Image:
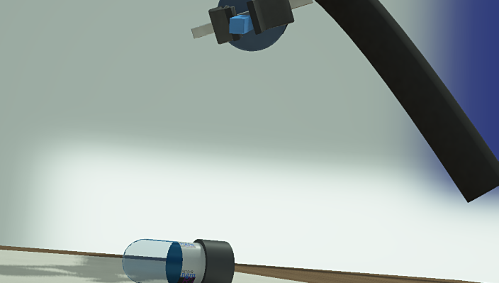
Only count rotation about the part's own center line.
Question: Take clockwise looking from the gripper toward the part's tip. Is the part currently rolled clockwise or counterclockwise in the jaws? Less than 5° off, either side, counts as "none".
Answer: counterclockwise
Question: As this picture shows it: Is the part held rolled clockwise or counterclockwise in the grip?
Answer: clockwise
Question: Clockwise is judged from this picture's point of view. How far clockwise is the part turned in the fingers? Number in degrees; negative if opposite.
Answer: 19
